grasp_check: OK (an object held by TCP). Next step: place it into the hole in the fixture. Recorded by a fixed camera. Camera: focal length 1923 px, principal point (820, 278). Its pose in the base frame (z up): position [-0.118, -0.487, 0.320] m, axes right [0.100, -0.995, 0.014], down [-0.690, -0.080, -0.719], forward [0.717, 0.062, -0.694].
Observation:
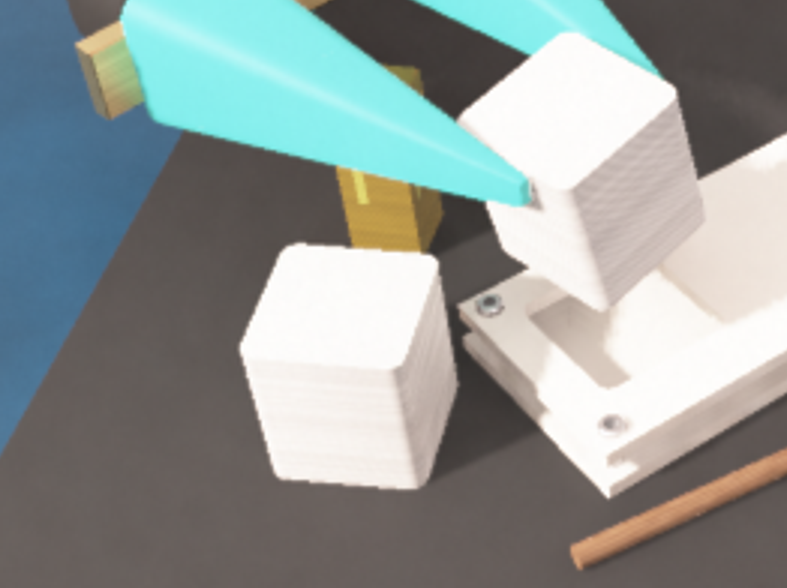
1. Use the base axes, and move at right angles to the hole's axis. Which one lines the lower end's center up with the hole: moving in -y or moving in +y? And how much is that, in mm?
-y, 3.6 mm
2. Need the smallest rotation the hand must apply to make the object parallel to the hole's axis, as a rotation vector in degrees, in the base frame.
[7, 7, 0]
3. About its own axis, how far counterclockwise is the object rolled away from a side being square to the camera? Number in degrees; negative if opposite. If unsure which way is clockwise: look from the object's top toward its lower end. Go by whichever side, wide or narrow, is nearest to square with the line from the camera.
32.2
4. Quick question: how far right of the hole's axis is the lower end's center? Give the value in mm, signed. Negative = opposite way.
-2.8
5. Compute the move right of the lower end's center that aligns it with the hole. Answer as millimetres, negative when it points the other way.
2.8
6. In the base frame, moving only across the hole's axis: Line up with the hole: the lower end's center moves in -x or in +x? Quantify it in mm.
-x, 2.9 mm
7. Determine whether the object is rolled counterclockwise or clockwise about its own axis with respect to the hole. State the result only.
Counterclockwise
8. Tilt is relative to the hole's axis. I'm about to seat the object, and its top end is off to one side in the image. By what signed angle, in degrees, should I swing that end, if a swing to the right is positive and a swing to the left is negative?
8.5°
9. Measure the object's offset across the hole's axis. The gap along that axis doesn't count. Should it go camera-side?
Yes.
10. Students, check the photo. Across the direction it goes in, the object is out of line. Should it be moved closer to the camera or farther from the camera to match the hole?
Closer
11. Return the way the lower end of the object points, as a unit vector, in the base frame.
[0.12, -0.12, -0.99]
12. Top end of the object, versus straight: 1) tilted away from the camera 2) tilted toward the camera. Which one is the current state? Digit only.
2
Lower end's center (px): (604, 230)
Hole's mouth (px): (623, 315)
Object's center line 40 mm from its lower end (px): (566, 108)
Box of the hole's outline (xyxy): [517, 243, 729, 394]
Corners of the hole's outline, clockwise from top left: (517, 308), (640, 243), (729, 323), (605, 394)
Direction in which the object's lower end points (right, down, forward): [0.12, 0.64, 0.76]
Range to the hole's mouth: 46.3 cm
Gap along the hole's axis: 24.7 mm
